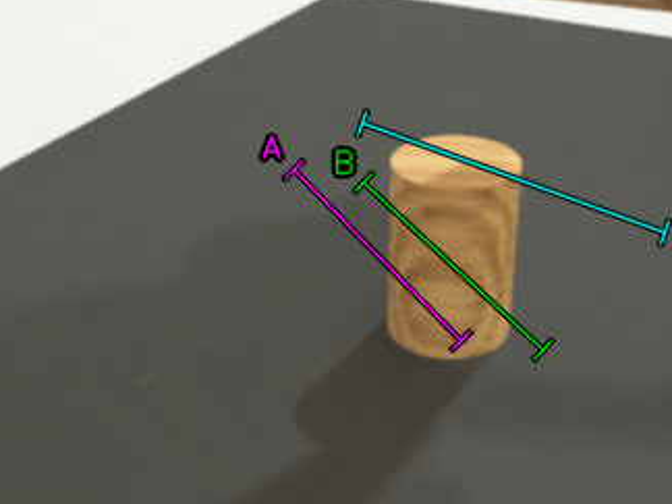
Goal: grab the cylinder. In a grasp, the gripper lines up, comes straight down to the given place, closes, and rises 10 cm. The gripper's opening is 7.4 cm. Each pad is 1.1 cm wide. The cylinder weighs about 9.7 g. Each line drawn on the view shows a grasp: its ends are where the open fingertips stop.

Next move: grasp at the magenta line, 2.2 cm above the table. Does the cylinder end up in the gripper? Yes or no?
No
